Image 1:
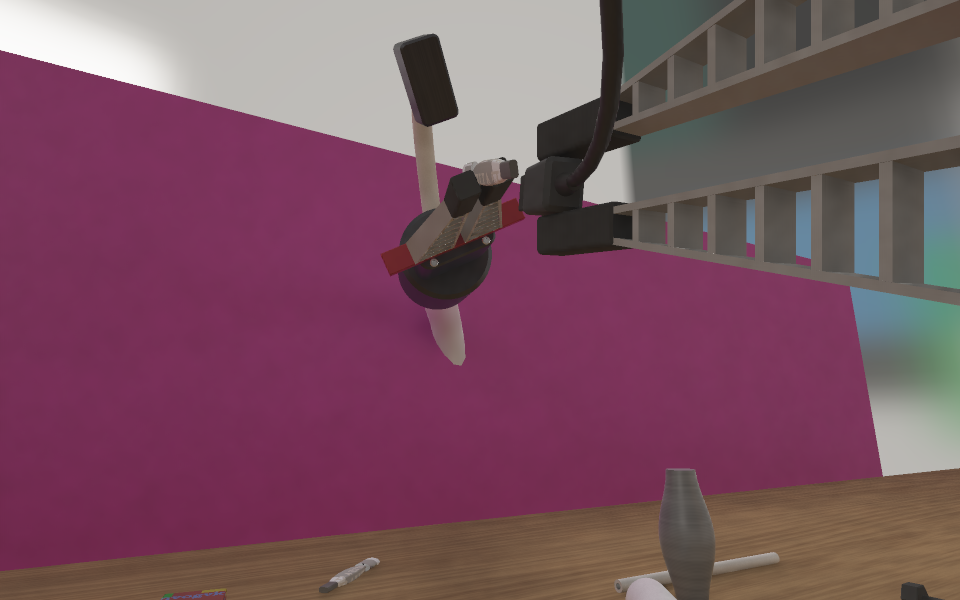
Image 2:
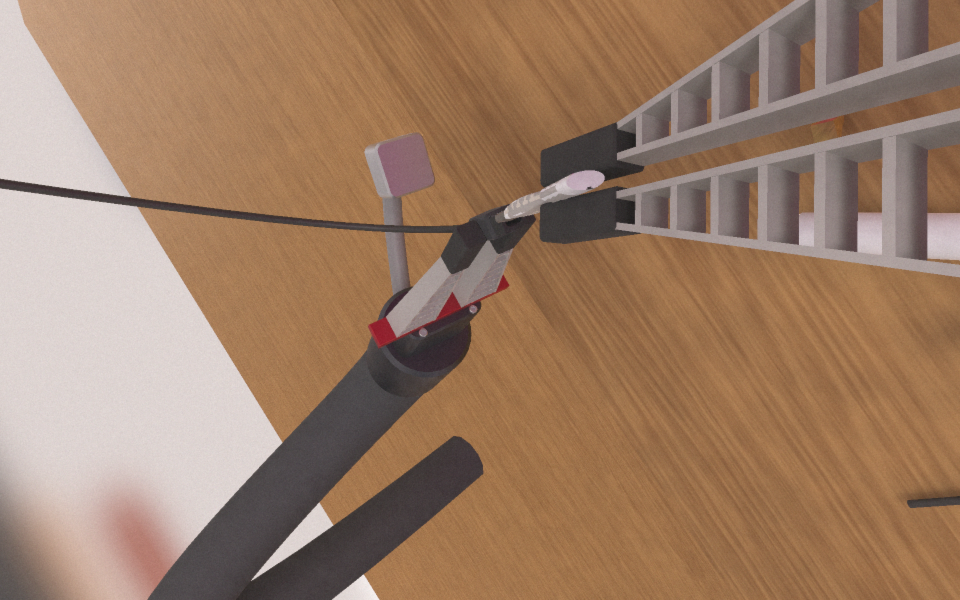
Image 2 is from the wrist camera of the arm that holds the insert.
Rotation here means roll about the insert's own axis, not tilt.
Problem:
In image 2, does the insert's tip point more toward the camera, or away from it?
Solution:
Away
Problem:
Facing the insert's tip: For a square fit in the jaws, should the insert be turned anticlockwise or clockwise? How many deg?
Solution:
12.3° anticlockwise
